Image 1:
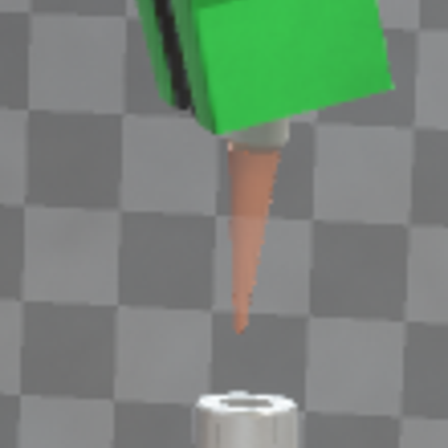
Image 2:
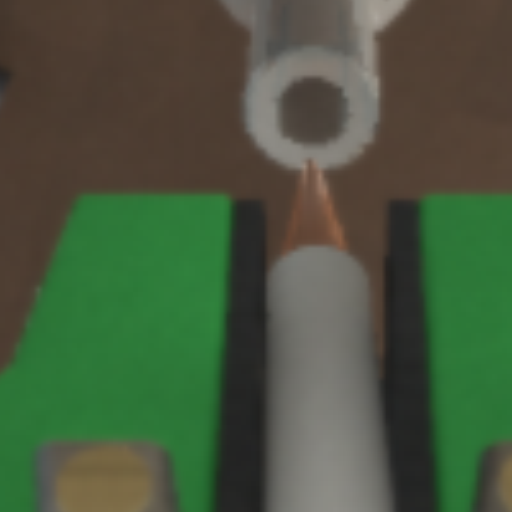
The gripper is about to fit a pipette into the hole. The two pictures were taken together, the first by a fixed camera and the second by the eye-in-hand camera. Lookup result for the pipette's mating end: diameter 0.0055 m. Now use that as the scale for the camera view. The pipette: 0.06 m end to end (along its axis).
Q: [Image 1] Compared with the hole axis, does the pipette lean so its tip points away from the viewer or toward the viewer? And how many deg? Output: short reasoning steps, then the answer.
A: If it were straight, the pipette would be seen about 80° from end-on
It's seen about 79° from end-on
Its tail end leans 80 - 79 = 1° toward the viewer, so its tip points away from the viewer
Answer: 1° away
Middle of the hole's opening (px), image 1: [246, 402]
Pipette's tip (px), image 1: [239, 332]
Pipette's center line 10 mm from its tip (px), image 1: [246, 239]
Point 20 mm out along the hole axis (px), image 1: [253, 216]
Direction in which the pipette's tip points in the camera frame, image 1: [-0.06, 0.97, 0.25]
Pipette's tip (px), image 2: [310, 166]
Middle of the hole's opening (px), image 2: [311, 112]
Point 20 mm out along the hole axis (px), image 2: [309, 229]
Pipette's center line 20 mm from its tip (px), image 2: [317, 288]
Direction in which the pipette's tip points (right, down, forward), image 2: [-0.03, -0.29, 0.96]
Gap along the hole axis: 7.7 mm
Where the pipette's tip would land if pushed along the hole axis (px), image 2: [311, 124]
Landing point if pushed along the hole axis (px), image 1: [236, 402]
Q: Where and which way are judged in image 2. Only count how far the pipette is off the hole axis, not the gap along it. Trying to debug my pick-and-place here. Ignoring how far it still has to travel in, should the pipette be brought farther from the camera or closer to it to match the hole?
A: Closer
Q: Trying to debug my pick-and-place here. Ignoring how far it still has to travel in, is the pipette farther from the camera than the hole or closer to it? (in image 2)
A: Farther
